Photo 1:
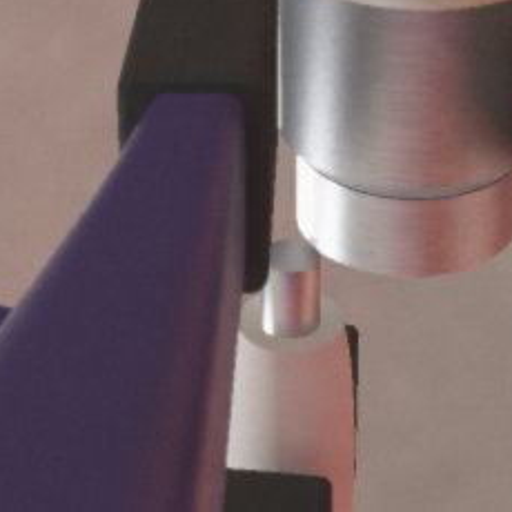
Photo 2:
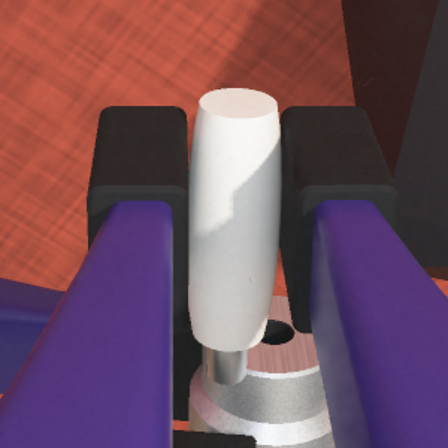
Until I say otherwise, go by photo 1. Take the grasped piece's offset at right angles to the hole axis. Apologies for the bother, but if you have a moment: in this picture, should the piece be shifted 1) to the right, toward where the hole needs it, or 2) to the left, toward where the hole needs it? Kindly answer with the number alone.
1

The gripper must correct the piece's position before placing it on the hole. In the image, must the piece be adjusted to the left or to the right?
To the right

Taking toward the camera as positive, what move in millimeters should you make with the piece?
-5 mm

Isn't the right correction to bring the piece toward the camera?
No

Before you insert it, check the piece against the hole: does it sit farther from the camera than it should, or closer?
Closer
